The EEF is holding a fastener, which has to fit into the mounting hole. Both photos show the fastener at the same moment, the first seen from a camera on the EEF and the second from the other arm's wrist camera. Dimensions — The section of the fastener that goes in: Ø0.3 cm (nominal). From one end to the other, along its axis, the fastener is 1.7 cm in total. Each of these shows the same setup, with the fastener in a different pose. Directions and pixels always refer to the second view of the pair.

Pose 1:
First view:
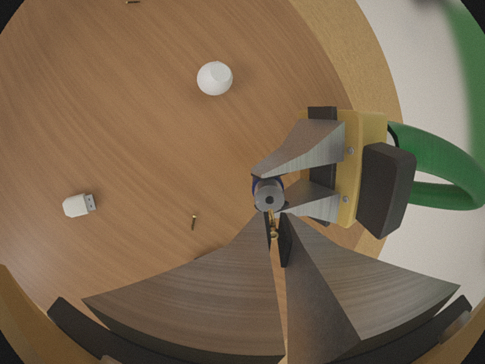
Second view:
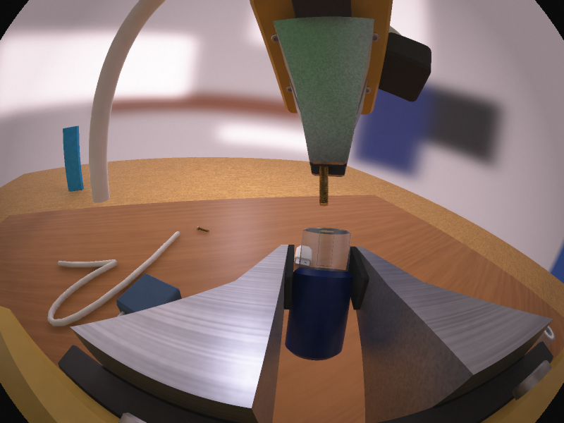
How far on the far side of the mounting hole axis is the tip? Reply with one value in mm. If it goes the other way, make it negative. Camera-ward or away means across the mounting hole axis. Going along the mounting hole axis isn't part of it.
0
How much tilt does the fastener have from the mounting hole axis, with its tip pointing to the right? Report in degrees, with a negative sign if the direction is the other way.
+3
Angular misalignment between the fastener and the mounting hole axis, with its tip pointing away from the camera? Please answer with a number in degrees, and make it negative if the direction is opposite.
0
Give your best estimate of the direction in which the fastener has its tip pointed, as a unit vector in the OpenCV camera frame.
[-0.06, 0.97, -0.22]

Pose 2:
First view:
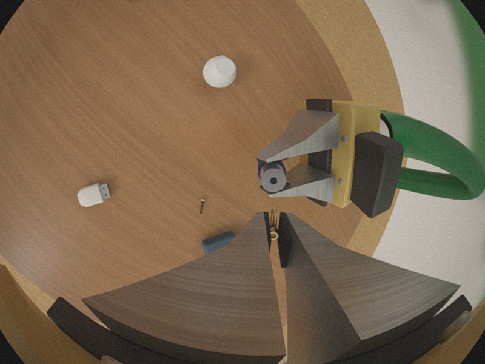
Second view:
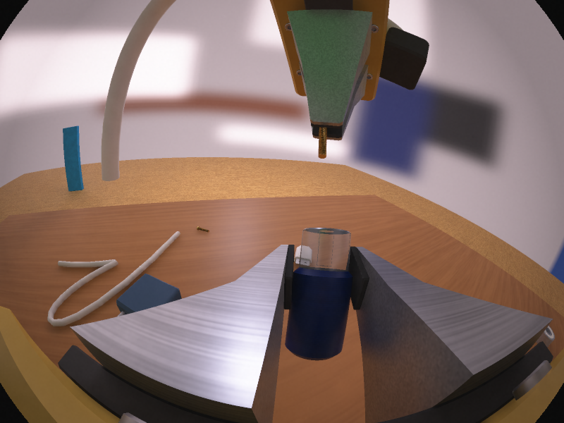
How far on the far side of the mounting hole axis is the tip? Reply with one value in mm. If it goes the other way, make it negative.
+2
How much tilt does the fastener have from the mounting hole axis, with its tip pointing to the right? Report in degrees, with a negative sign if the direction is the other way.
0
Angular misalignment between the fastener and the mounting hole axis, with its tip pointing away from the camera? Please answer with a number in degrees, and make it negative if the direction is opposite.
-6
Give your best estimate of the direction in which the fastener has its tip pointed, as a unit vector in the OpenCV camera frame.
[-0.12, 0.94, -0.30]

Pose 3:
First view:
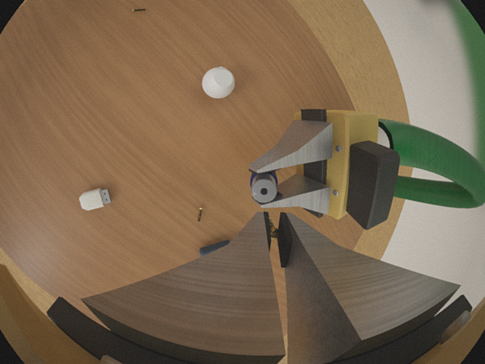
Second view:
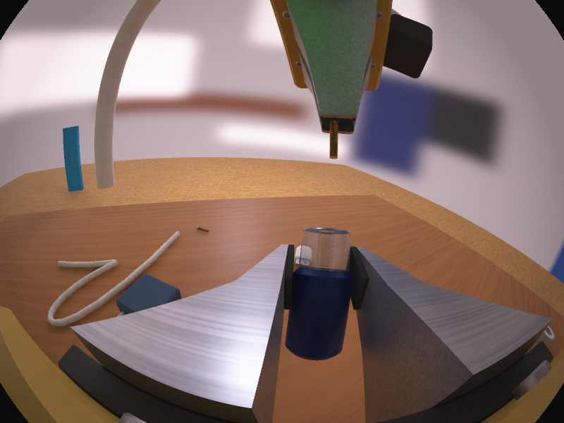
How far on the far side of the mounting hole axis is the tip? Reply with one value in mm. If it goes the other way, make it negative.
0
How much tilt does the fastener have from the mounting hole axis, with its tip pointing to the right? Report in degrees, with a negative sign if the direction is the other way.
0
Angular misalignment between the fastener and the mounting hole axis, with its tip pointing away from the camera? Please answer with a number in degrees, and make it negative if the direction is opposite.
+12
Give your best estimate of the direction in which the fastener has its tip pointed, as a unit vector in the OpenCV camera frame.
[-0.07, 1.00, -0.01]

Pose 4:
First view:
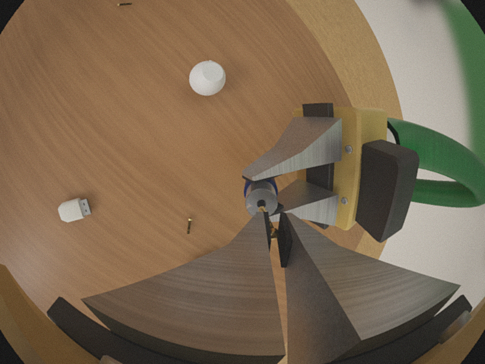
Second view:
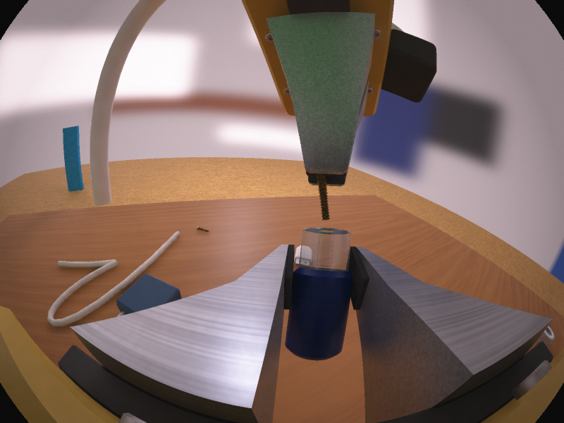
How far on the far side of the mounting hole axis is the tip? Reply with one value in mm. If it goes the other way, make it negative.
0
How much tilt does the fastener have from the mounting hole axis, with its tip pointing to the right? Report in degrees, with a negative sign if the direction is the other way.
+9
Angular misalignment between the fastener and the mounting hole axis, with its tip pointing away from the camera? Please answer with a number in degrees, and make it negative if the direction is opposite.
+15
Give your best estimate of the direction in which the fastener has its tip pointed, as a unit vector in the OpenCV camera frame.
[0.10, 0.99, 0.00]

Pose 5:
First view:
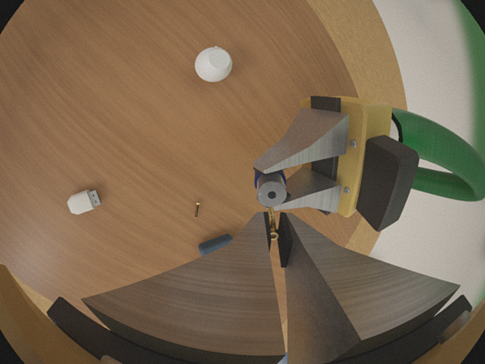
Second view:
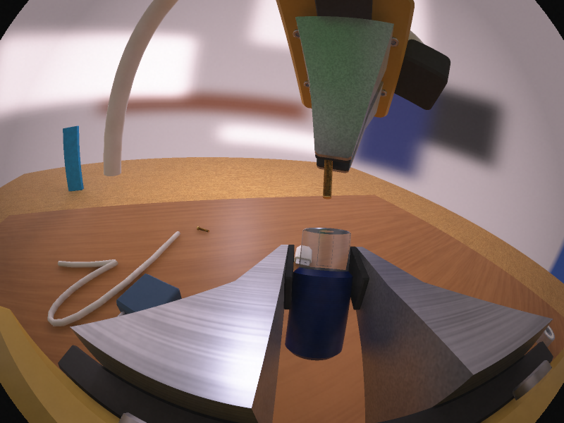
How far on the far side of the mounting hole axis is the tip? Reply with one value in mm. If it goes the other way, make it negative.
+1
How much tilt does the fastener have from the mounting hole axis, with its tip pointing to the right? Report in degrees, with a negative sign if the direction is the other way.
0
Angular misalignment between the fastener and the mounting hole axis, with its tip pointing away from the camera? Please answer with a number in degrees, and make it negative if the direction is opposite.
0
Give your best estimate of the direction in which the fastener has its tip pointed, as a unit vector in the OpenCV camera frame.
[-0.11, 0.97, -0.21]
